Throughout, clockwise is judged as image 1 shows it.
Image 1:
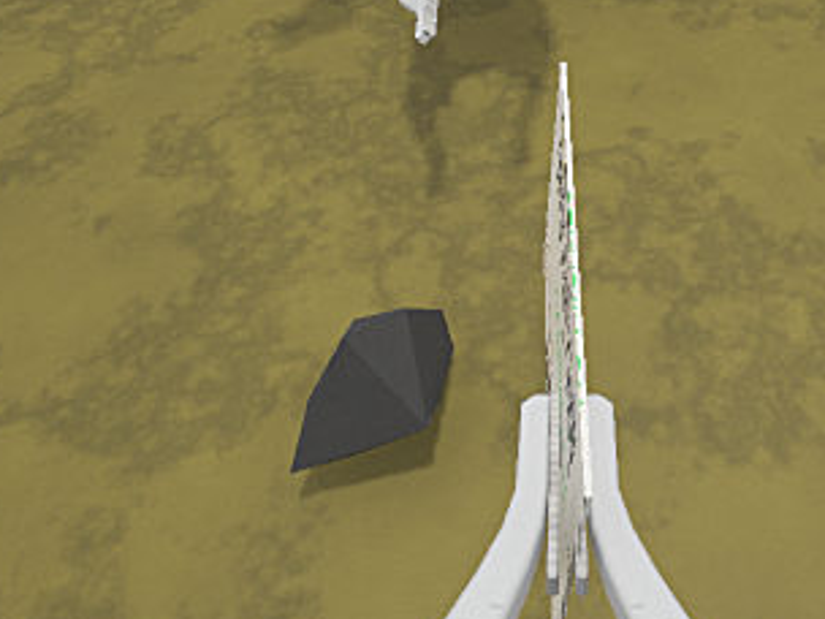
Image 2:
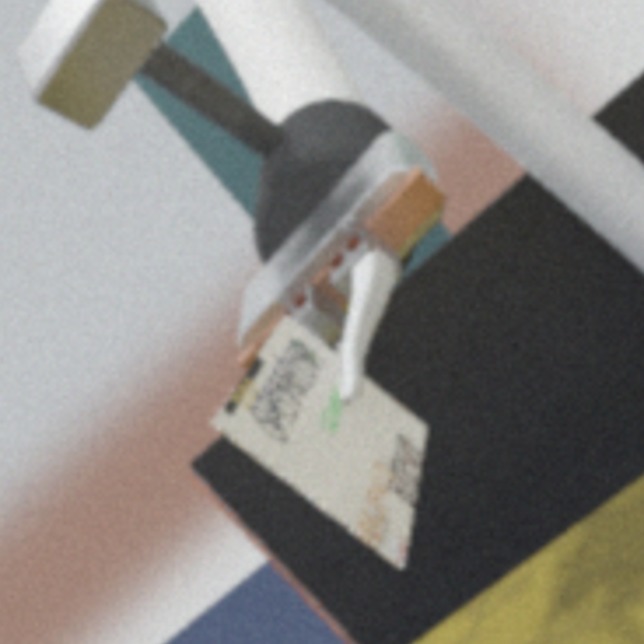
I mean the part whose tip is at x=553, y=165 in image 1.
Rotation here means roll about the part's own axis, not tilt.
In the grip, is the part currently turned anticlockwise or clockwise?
Clockwise
